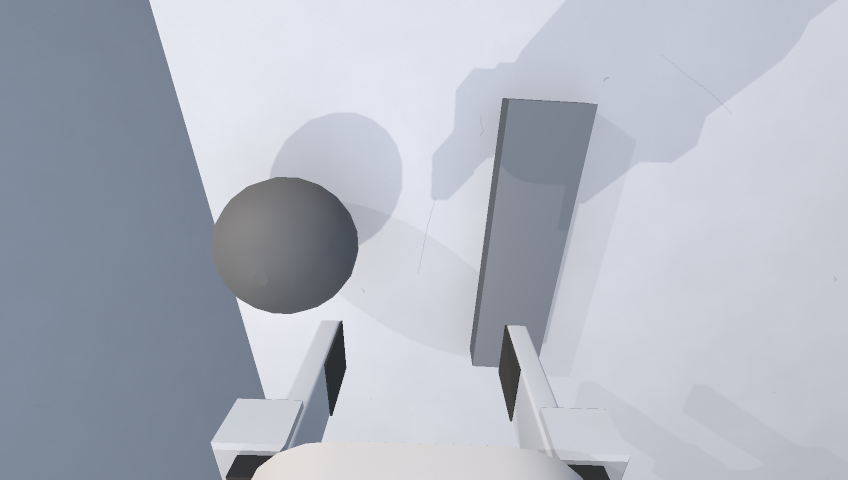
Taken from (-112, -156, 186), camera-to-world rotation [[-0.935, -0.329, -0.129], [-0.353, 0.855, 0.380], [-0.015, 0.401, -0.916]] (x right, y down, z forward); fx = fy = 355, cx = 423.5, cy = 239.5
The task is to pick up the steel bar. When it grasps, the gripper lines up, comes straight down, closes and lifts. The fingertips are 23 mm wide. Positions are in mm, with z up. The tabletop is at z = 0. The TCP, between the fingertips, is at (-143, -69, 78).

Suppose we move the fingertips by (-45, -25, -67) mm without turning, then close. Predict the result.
It's held firmly, and lifts cleanly.

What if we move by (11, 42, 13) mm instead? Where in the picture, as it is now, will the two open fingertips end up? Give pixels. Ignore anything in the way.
(281, 438) and (434, 442)

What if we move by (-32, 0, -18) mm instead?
(423, 338) and (559, 342)
